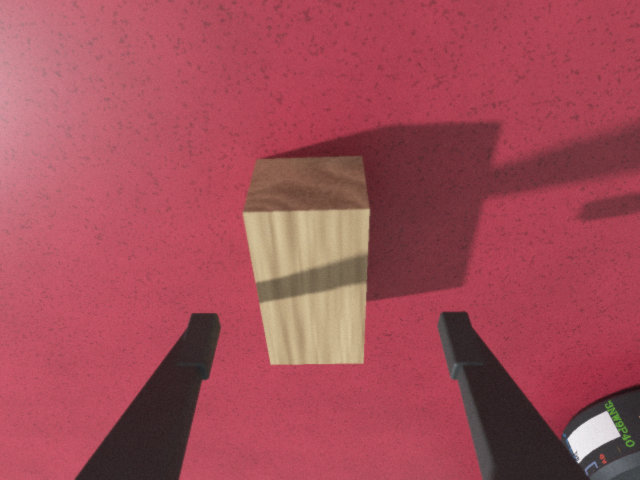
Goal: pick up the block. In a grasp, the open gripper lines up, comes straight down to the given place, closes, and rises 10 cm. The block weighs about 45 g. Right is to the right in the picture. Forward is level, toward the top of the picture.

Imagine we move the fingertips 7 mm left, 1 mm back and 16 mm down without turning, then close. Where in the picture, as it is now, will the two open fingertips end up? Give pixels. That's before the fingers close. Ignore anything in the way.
[209, 286] and [407, 284]

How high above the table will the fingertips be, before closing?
22 mm

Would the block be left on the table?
No
